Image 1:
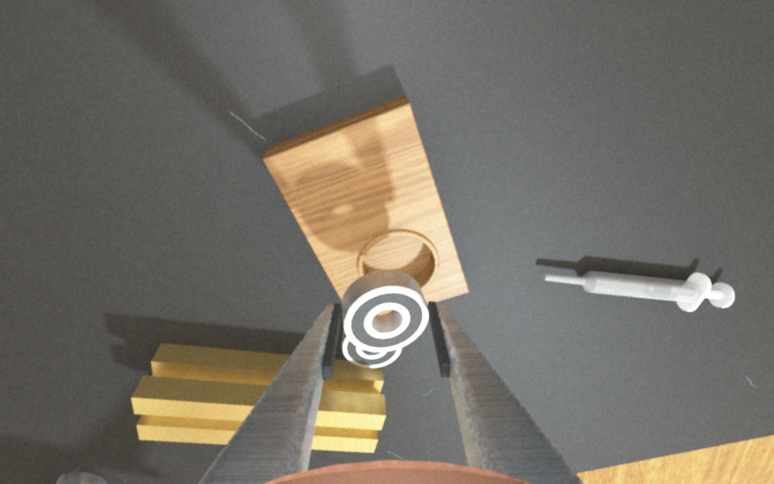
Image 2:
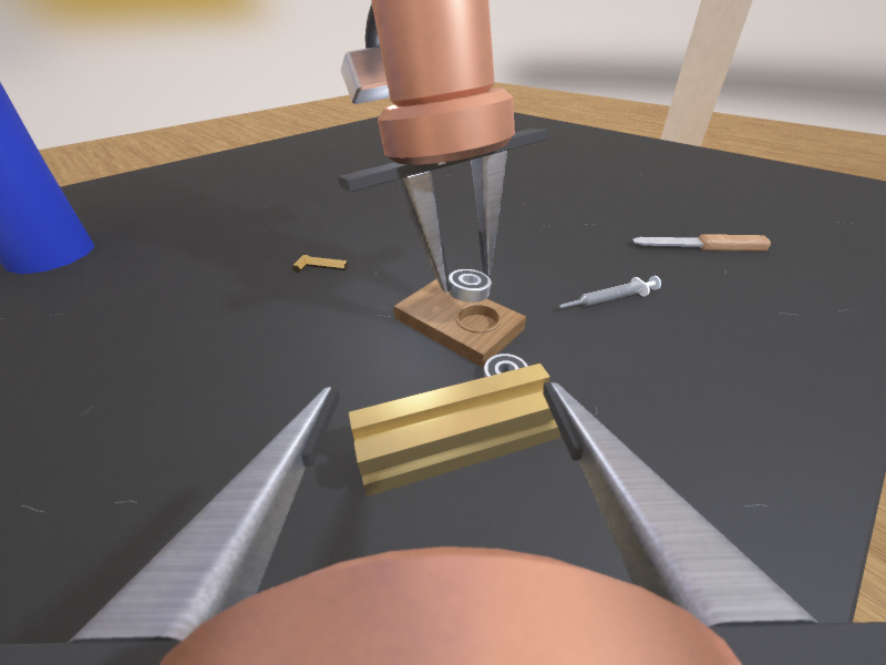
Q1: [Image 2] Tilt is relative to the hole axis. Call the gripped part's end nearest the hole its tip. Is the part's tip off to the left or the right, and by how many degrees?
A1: The left, 6°
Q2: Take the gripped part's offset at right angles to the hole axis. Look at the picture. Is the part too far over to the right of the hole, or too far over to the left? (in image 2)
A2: left
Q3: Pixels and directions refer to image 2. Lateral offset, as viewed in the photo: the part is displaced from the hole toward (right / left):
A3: Left
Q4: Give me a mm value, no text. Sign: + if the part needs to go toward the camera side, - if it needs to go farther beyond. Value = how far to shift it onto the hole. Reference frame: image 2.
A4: -2.5
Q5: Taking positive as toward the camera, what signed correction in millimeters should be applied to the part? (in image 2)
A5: -2.5 mm
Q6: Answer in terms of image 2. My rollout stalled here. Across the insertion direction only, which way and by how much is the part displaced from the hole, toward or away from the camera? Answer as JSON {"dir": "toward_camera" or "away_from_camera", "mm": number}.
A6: {"dir": "toward_camera", "mm": 2.5}
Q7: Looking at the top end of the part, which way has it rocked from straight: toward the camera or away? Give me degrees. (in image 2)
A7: Away from the camera, 4°
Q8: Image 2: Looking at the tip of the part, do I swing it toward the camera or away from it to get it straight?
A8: Away
